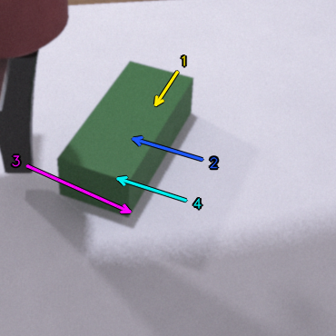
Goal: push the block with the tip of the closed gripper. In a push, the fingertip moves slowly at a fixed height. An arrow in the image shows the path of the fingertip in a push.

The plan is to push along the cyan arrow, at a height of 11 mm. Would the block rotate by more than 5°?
Yes
